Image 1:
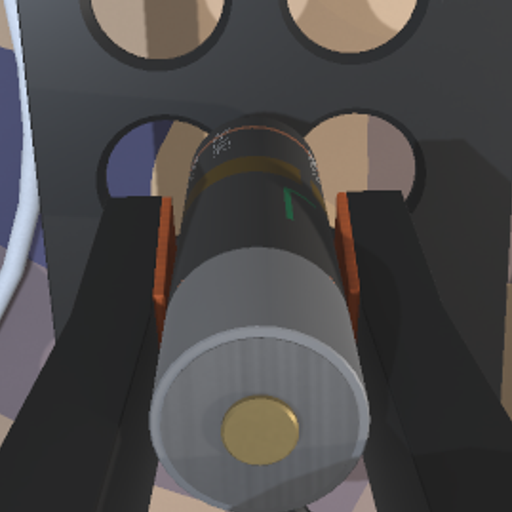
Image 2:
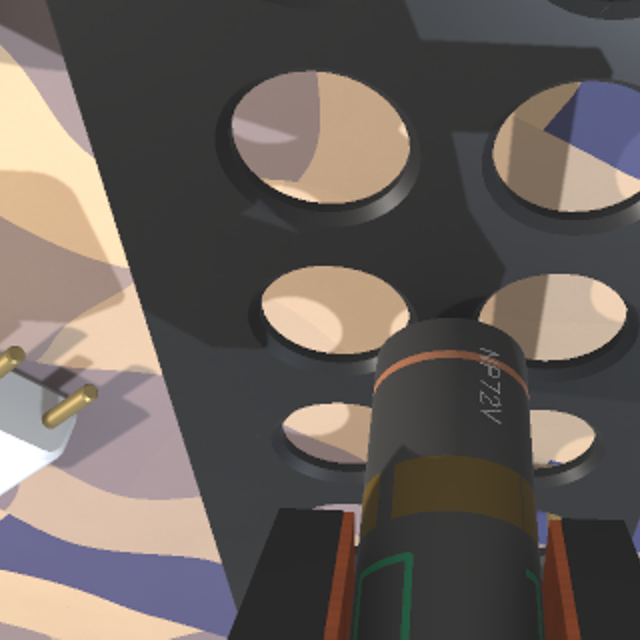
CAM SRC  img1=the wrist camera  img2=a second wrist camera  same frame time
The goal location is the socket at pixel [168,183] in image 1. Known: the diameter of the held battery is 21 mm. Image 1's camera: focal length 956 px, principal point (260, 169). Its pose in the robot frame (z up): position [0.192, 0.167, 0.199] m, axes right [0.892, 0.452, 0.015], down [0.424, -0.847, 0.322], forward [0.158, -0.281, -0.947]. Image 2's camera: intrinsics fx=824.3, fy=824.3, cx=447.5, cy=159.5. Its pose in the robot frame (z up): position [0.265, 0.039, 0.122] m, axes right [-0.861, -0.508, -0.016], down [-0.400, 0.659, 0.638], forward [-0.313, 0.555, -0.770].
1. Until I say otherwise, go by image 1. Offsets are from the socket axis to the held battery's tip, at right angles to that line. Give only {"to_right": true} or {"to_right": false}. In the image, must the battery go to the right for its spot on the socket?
{"to_right": false}
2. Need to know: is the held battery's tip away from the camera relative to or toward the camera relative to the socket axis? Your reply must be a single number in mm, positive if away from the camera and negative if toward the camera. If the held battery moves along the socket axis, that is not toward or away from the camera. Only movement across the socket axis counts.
-4.3
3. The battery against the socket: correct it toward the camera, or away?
away
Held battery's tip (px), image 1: (253, 177)
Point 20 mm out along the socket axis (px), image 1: (157, 228)
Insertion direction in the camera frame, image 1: [-0.01, -0.32, 0.95]
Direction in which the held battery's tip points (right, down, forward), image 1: [-0.01, -0.33, 0.94]
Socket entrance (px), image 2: (553, 331)
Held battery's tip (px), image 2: (451, 364)
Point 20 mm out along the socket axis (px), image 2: (567, 459)
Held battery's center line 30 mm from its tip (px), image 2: (448, 584)
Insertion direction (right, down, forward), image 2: [0.02, -0.64, 0.77]
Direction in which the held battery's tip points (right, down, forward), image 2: [0.02, -0.63, 0.78]
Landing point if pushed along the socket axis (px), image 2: (451, 338)
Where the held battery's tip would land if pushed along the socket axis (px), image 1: (253, 168)
